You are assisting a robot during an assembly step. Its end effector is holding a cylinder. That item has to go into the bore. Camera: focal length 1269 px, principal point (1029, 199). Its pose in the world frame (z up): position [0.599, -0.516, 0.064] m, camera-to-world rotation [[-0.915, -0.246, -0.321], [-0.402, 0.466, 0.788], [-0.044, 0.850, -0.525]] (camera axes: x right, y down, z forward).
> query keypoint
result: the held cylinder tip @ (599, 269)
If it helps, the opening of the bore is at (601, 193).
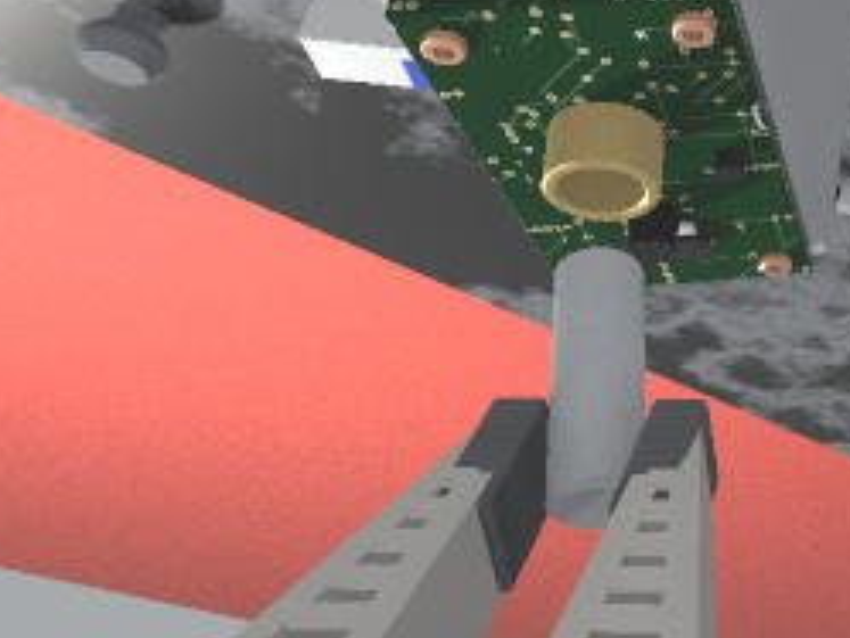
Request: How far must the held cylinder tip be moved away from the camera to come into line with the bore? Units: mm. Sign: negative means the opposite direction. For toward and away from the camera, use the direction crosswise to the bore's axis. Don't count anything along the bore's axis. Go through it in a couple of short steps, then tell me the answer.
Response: Leading end at (599, 269), bore at (601, 193)
Gap along the axis ≈ 11.8 mm
Pushed straight in, it lands at (606, 197)
Its miss has a component of 3.5 px further from the camera
Scale that way ≈ 3.72 px/mm
Offset = 3.5 / 3.72 = 0.9 mm
Answer: -0.9
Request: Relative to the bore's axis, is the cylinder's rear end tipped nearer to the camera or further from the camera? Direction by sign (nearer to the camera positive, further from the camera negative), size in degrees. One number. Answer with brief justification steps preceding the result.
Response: If it were straight, the cylinder would be seen about 61° from end-on
It's seen about 50° from end-on
Its rear end leans 61 - 50 = 11° nearer to the camera, so its leading end points further from the camera
Answer: 11
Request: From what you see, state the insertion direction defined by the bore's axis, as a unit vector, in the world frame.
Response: [0.13, 0.06, -0.99]
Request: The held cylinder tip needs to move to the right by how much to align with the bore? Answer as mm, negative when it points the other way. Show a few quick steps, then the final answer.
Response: Leading end at (599, 269), bore at (601, 193)
Gap along the axis ≈ 11.8 mm
Pushed straight in, it lands at (606, 197)
Its miss has a component of 5.1 px to the right
Scale that way ≈ 7.43 px/mm
Offset = 5.1 / 7.43 = 0.7 mm
Answer: -0.7
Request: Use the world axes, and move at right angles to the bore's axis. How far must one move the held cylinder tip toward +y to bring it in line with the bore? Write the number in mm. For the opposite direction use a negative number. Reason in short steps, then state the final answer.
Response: Move to the right ≈ -0.7 mm, along [-0.99, -0.09, -0.13]
Move further from the camera ≈ -0.9 mm, along [-0.09, 0.99, 0.04]
y: -0.7 × -0.09 + -0.9 × 0.99 = -0.8 mm
Answer: -0.8
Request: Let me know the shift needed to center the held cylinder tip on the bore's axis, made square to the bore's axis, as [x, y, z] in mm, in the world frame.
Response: [0.8, -0.9, 0.0]
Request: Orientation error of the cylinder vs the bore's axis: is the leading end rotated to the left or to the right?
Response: left
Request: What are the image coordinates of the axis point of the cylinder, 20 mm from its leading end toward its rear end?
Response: (598, 389)
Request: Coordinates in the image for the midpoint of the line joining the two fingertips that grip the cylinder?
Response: (609, 439)
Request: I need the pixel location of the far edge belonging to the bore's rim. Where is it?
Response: (599, 214)
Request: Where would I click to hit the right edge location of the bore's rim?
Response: (645, 196)
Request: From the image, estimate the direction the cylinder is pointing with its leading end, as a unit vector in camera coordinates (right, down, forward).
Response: [-0.21, -0.73, 0.65]
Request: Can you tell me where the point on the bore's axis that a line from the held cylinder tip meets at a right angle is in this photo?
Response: (594, 265)
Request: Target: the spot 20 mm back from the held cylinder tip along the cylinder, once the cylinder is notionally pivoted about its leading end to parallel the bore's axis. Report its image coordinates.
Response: (586, 404)
